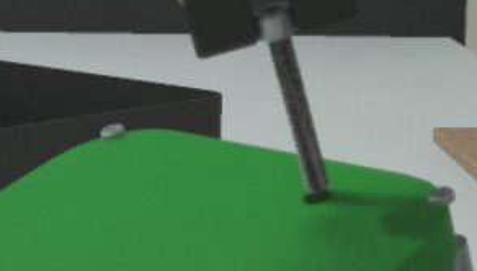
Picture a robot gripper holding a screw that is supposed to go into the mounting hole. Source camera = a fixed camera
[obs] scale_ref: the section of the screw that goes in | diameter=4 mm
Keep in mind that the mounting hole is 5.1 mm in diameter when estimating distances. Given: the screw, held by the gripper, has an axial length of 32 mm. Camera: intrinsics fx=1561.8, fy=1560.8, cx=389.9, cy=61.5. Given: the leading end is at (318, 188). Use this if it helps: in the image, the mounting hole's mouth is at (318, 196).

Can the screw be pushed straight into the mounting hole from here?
Yes. It's lined up and straight, so guide it straight in.
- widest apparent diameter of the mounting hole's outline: 31 px
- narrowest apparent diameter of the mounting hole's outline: 14 px
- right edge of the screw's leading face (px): (329, 184)
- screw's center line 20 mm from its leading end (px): (289, 77)
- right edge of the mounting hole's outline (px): (333, 192)
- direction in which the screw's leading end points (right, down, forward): [0.21, 0.90, 0.39]
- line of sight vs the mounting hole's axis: 63°
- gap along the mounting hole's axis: 1.4 mm
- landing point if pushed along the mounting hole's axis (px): (320, 195)
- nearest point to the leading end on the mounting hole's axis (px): (316, 188)
